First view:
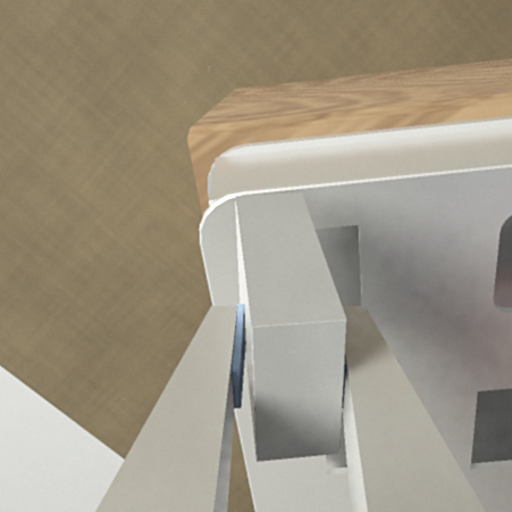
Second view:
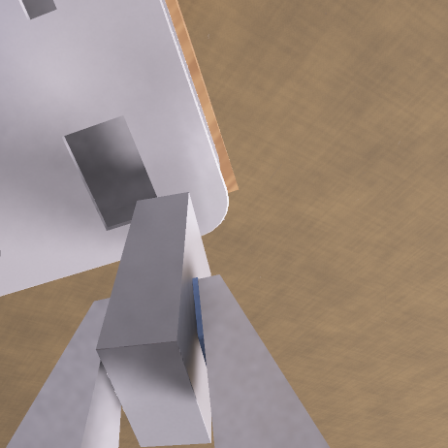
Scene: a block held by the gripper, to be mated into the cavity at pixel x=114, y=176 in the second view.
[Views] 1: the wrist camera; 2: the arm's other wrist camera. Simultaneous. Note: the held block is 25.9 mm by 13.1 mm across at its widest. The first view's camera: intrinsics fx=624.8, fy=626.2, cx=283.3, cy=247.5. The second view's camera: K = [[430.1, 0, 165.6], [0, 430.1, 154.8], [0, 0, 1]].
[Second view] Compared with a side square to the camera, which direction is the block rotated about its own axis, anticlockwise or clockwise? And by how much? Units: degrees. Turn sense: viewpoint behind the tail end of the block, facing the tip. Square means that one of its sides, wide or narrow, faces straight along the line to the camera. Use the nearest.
19° anticlockwise
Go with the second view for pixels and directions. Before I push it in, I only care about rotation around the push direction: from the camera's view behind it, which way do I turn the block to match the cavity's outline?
Counterclockwise
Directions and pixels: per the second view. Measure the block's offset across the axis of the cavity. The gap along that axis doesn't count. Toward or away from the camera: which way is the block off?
Away from the camera
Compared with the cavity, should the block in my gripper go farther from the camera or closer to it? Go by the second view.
It should go closer to the camera.
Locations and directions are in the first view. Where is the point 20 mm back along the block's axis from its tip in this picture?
(280, 305)
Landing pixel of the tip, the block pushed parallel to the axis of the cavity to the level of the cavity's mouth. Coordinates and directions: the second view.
(175, 217)
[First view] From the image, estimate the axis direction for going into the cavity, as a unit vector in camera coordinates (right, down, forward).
[-0.03, -0.54, 0.84]
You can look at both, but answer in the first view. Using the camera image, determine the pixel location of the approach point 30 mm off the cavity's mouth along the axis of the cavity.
(337, 373)
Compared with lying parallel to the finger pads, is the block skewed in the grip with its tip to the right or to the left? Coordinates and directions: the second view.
Right
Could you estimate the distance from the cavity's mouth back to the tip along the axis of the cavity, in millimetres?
11
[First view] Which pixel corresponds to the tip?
(269, 251)
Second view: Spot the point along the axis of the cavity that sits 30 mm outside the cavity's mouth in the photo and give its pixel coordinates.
(95, 237)
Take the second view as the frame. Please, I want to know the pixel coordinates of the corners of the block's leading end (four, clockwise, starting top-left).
(137, 200), (188, 191), (210, 273), (163, 279)
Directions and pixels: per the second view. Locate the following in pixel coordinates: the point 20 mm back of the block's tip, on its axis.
(168, 296)
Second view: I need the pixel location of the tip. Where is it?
(175, 238)
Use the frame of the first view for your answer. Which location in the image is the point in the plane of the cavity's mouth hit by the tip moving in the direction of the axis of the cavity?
(269, 225)
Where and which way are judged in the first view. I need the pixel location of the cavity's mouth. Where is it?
(324, 283)
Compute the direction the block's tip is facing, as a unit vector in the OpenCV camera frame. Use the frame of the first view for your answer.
[-0.12, -0.48, 0.87]
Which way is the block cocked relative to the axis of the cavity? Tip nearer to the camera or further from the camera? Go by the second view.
Nearer
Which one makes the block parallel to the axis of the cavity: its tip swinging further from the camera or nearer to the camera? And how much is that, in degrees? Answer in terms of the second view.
5° further
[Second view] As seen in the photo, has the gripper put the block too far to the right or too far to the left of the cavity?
It has put it too far to the right.
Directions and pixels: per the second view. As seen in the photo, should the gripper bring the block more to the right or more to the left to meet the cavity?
It should bring it more to the left.
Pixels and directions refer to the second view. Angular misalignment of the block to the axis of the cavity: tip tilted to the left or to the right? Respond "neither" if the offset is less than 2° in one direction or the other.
Right
